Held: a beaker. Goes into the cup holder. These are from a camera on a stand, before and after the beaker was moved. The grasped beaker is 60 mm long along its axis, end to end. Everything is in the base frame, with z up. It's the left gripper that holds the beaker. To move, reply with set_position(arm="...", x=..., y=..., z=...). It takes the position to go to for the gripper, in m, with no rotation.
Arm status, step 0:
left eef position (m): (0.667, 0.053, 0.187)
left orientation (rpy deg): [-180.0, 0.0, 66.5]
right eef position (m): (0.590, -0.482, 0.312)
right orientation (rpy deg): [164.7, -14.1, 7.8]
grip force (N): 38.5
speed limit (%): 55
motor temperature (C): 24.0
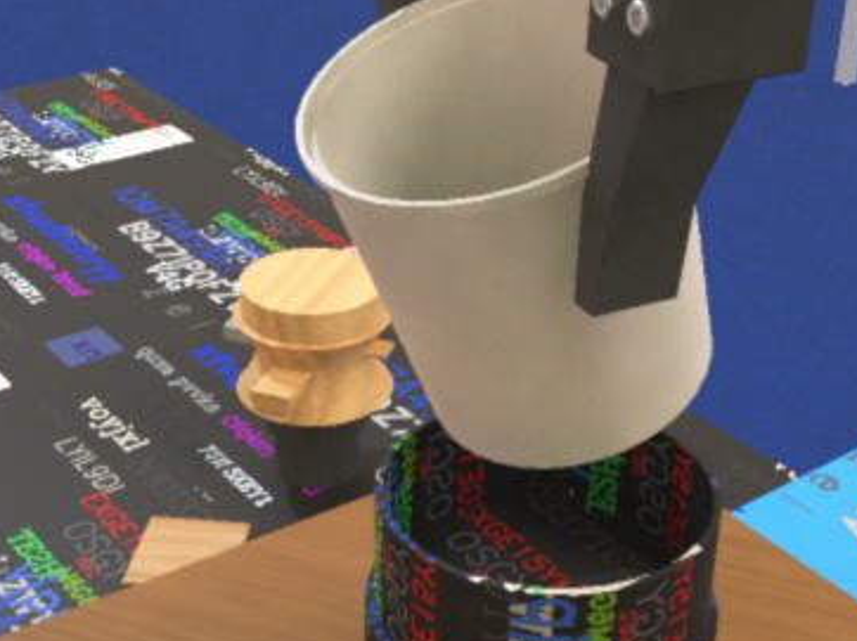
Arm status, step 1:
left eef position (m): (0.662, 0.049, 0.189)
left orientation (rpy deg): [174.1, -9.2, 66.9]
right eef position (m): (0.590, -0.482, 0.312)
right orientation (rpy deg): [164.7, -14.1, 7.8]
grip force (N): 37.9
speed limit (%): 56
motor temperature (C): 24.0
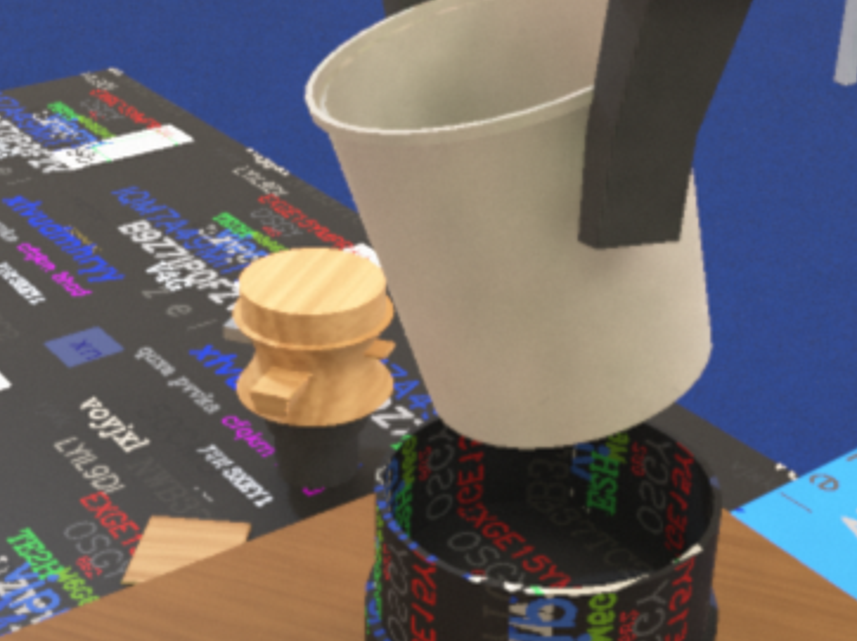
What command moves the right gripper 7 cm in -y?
set_position(arm="right", x=0.590, y=-0.552, z=0.312)
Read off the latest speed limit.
56%
